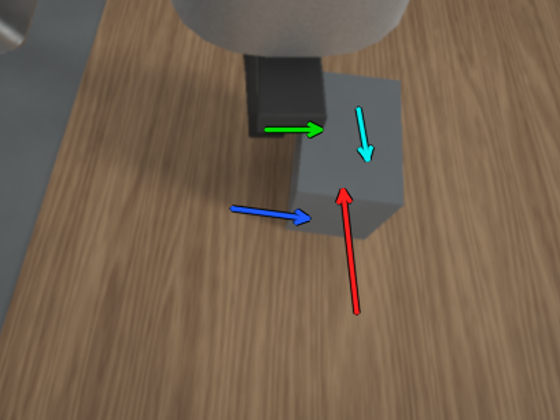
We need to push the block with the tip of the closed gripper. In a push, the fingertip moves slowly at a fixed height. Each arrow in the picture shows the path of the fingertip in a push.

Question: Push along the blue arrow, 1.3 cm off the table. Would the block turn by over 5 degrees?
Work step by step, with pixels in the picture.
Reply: The push goes from (232, 208) to (307, 218).
In the picture, it goes mostly right.
The center of mass is at (338, 160). Projected to the push's height, it's at (332, 173).
The push's line passes below the center of mass.
Pushing right, below the center of mass, turns it counterclockwise.
Answer: Yes.
